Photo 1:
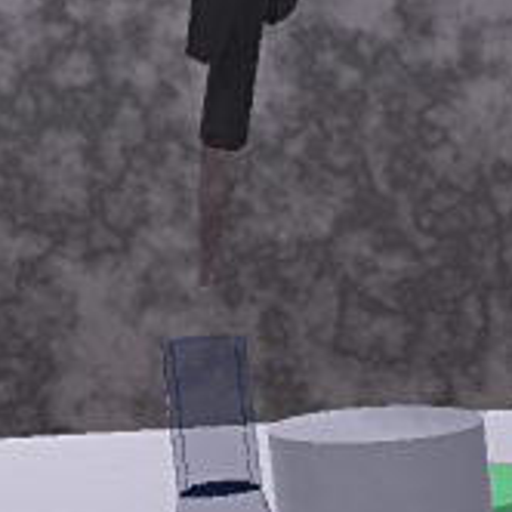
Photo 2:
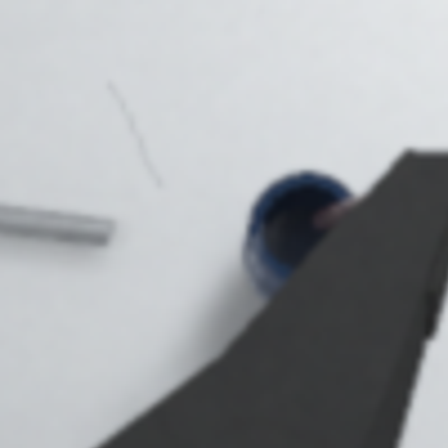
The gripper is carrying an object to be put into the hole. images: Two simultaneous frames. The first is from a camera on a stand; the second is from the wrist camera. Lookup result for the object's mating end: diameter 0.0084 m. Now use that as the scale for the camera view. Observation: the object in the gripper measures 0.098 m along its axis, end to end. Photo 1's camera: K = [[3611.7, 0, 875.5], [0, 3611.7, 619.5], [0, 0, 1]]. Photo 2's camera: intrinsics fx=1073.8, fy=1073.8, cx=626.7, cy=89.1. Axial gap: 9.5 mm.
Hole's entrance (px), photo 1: (203, 339)
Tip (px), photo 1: (202, 288)
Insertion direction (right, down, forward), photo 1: [0.07, 0.98, 0.20]
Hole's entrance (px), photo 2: (306, 226)
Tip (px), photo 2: (320, 220)
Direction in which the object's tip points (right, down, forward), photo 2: [-0.65, 0.16, 0.74]
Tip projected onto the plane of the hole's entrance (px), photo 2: (317, 227)
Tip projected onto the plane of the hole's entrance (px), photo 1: (208, 338)
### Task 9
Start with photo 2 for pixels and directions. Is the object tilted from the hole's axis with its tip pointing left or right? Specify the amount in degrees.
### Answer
Left, 23°
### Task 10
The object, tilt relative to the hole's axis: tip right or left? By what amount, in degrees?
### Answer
Left, 23°
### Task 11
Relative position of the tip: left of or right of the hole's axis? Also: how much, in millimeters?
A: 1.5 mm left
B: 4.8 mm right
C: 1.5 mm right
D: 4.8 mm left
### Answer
C
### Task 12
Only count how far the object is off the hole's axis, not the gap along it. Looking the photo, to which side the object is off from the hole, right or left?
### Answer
Right
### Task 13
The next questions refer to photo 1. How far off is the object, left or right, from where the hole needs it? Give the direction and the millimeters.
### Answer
0.9 mm right
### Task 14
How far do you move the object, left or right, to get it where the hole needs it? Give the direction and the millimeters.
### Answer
0.9 mm left
